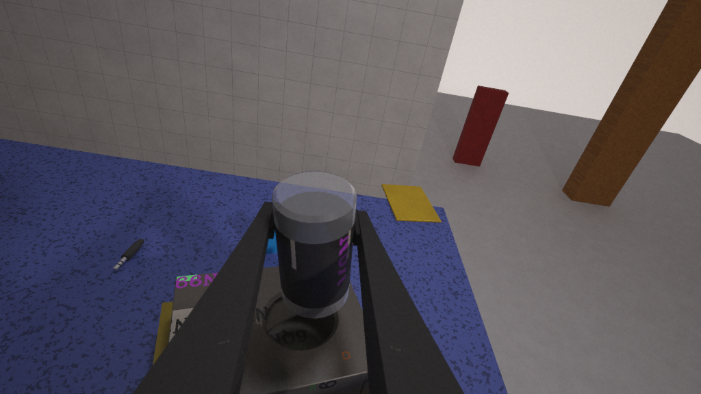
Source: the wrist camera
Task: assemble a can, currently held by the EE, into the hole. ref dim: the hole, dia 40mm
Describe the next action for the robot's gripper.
Tilt the can's tail end 6° to the right and 6° away from the viewer, pivoting on its lower end. Move the can 6.2 mm to the left and 3.1 mm toward the viewer. Then guide it straight in.
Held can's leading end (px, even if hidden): x=315, y=291
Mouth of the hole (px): x=301, y=316
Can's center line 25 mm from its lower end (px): x=315, y=260
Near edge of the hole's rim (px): x=296, y=347
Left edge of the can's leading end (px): x=286, y=289
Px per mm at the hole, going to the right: 1.7
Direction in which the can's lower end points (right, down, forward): [-0.06, 0.79, 0.61]
